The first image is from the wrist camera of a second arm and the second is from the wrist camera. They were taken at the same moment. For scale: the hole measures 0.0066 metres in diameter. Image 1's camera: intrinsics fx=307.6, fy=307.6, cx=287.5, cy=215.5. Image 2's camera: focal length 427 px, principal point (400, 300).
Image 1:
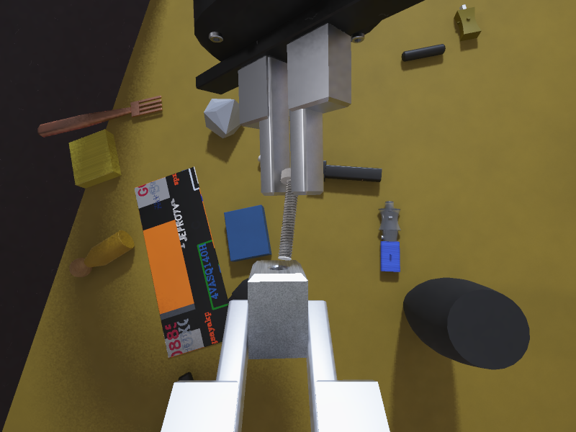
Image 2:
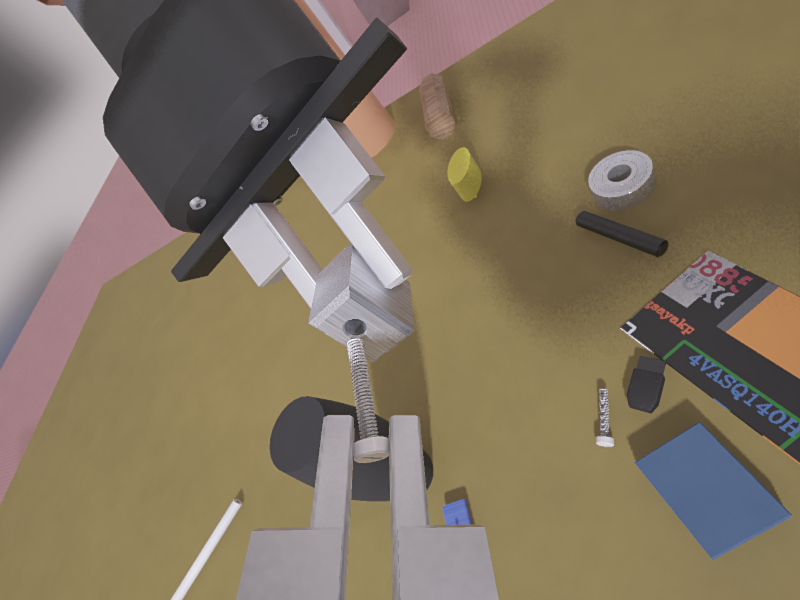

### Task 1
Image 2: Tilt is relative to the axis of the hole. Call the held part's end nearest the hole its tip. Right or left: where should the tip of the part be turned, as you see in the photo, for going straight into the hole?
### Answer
right
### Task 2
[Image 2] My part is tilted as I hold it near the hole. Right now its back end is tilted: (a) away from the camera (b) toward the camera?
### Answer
a
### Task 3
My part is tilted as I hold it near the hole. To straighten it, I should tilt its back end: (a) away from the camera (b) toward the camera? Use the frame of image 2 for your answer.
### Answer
b
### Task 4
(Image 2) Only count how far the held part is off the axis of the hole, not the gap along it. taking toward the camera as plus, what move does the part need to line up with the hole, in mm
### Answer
+3 mm
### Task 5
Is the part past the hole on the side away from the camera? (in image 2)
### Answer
Yes
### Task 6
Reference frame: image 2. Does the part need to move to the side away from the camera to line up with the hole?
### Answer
No
